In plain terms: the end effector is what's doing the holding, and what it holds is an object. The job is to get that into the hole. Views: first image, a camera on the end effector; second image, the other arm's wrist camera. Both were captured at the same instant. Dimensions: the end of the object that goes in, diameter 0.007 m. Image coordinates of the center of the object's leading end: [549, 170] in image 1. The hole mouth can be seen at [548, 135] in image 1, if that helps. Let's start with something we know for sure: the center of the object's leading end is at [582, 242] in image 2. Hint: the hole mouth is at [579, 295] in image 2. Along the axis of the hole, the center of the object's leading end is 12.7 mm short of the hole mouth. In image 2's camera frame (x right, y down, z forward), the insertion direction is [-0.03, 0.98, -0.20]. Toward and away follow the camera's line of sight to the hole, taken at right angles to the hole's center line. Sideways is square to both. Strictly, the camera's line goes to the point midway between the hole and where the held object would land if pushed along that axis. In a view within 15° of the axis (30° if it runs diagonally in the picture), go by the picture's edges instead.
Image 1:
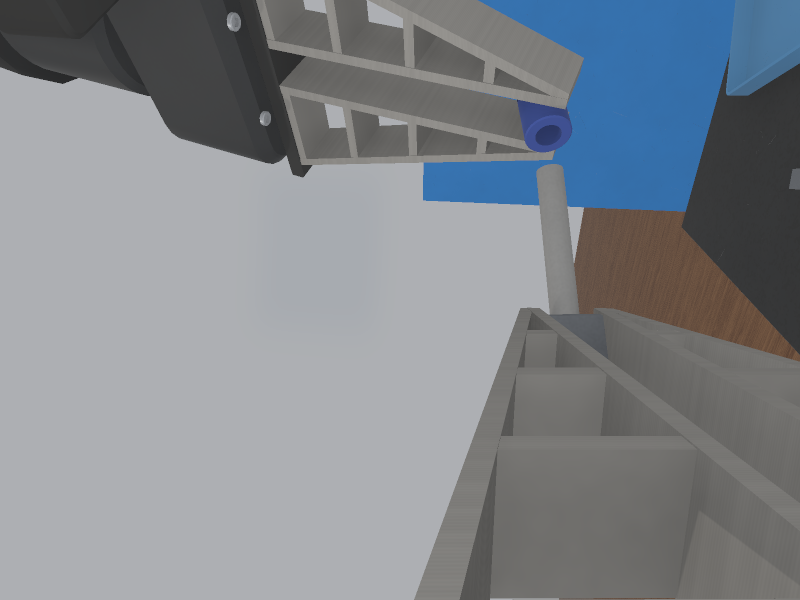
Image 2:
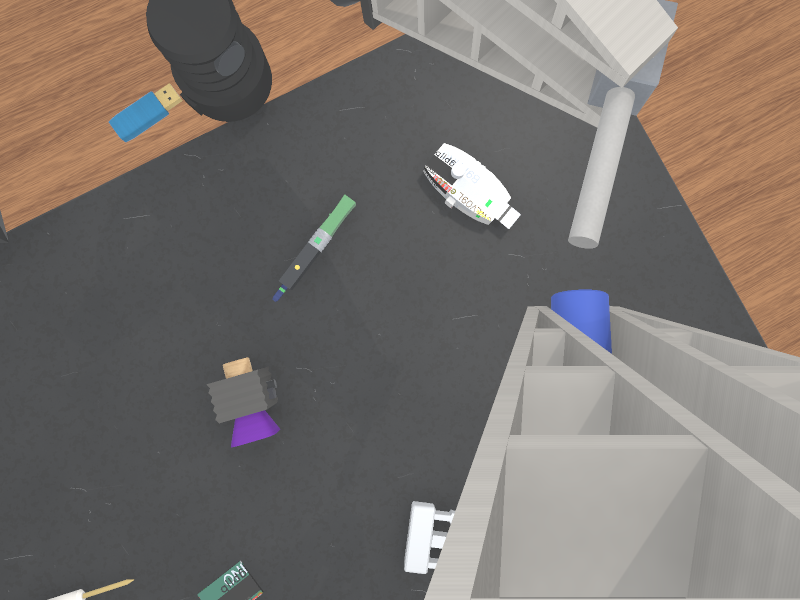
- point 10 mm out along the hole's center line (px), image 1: [554, 160]
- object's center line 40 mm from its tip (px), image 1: [564, 315]
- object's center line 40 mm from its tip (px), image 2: [619, 100]
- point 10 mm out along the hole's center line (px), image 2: [577, 255]
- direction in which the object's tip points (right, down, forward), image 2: [-0.30, 0.93, -0.19]
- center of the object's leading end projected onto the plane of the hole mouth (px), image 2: [585, 294]
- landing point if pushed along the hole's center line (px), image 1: [542, 138]

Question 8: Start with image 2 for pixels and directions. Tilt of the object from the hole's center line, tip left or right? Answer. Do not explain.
left

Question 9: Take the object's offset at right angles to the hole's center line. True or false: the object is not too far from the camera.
True

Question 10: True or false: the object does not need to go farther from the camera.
False
